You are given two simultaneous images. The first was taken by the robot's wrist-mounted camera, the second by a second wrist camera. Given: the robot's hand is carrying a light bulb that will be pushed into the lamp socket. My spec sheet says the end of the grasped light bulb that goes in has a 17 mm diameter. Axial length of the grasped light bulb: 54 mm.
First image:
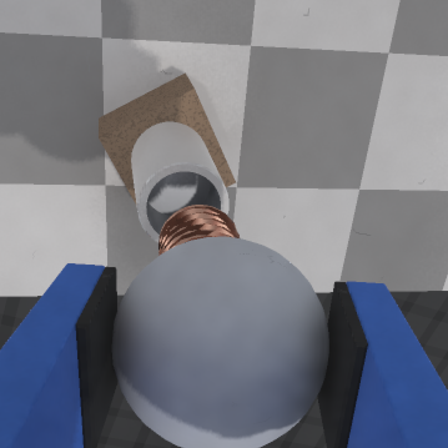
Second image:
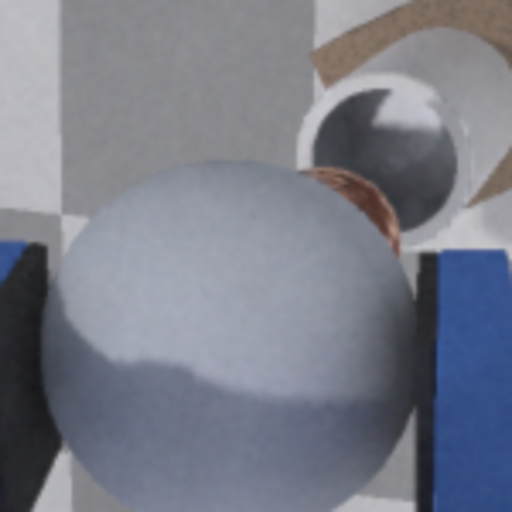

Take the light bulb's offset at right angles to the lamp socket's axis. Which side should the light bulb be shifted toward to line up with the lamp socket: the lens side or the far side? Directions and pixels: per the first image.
the far side
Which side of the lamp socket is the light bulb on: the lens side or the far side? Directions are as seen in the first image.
the lens side
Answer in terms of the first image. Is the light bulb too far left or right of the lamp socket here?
right
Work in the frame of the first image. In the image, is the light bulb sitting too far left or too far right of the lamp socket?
Right
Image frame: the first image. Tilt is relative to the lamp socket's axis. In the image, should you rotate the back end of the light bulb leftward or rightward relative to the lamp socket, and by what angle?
Rightward, 2°
